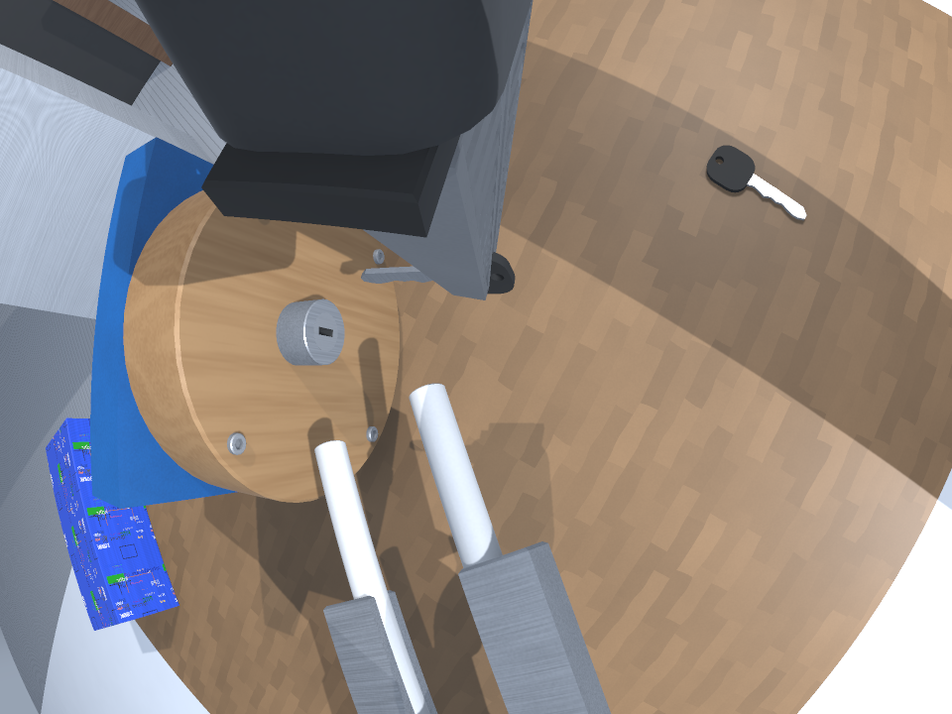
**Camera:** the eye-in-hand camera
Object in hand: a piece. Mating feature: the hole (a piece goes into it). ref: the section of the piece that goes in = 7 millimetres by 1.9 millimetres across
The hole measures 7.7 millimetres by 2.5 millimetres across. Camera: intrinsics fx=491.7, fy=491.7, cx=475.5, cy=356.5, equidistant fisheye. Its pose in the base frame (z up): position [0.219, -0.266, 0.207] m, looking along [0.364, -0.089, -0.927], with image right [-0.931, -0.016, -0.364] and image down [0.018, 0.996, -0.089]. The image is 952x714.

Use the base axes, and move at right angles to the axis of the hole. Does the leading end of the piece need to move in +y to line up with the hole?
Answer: yes
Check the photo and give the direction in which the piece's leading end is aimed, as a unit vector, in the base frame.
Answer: [1.00, -0.05, 0.02]
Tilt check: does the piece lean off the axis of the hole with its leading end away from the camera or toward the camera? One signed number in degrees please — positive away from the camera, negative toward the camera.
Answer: -0.7
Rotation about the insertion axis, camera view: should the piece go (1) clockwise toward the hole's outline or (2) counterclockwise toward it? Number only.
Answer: 2
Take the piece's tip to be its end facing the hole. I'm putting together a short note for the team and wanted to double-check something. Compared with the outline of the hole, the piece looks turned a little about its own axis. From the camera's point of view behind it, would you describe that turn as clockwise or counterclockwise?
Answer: Clockwise
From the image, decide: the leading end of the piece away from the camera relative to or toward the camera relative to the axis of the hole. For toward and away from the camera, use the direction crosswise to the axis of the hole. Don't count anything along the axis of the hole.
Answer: away
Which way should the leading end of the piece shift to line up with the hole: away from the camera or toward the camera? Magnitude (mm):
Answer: toward, 3.4 mm
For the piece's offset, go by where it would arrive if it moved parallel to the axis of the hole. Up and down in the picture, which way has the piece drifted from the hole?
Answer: Up
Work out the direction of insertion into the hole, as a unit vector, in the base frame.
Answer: [1.00, 0.00, 0.00]
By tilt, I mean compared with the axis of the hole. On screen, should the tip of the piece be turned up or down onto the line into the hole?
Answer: down
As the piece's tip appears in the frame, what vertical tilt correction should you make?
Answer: Tip tilted down
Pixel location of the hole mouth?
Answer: [325, 332]
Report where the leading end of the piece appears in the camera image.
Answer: [363, 277]
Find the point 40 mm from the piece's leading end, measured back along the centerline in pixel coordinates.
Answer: [479, 273]
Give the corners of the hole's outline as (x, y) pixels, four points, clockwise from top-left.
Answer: [318, 326], [333, 329], [332, 337], [318, 334]
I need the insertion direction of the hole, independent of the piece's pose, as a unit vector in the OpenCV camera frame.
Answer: [-0.93, 0.02, 0.36]
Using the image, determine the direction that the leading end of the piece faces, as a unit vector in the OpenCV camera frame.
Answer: [-0.94, -0.04, 0.34]
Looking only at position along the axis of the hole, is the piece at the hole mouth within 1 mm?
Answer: no
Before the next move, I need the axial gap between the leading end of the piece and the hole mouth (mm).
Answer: 14.5 mm
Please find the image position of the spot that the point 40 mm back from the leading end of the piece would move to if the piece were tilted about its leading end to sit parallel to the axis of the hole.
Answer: [478, 265]
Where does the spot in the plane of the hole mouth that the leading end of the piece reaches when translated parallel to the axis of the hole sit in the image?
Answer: [328, 281]
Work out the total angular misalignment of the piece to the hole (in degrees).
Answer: 3.4°
